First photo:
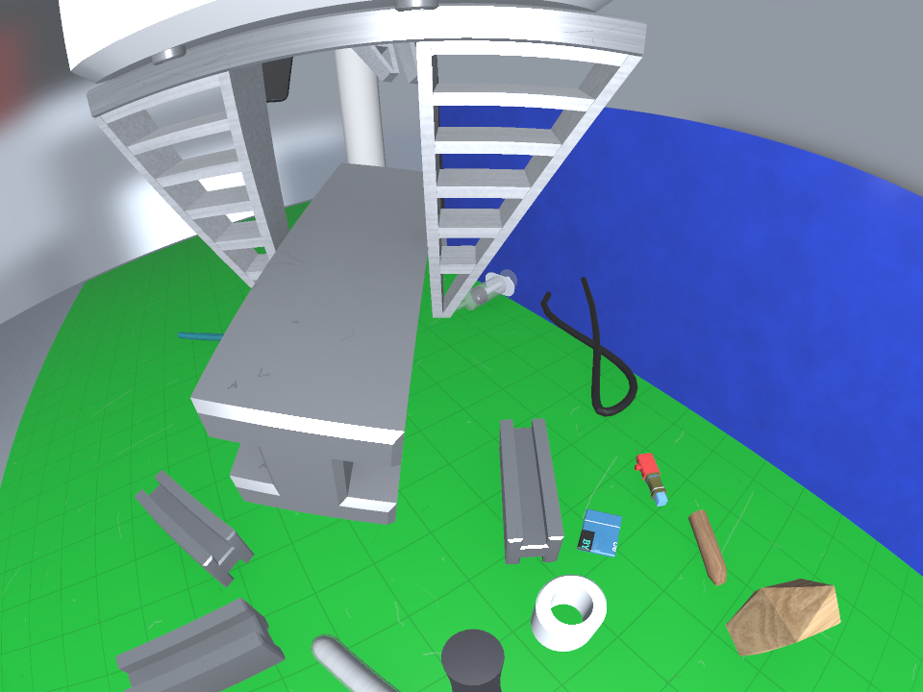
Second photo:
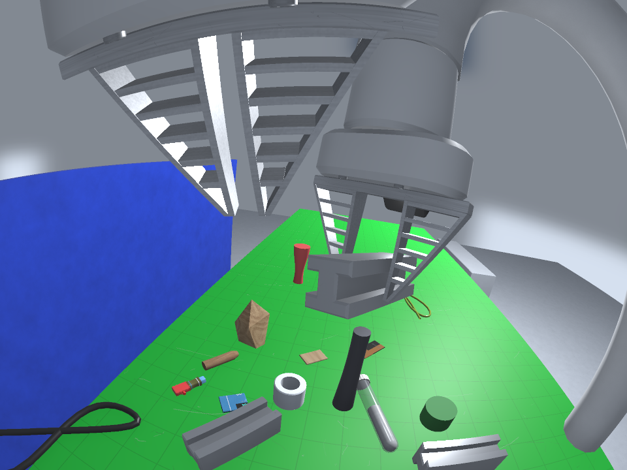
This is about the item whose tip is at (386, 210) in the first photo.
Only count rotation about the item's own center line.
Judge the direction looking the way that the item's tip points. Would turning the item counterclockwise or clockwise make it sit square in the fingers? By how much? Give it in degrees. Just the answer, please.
10° counterclockwise
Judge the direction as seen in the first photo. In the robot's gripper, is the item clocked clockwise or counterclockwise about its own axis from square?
clockwise
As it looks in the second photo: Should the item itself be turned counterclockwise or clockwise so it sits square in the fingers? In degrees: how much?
10° clockwise
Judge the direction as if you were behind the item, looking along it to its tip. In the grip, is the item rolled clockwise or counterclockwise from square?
clockwise
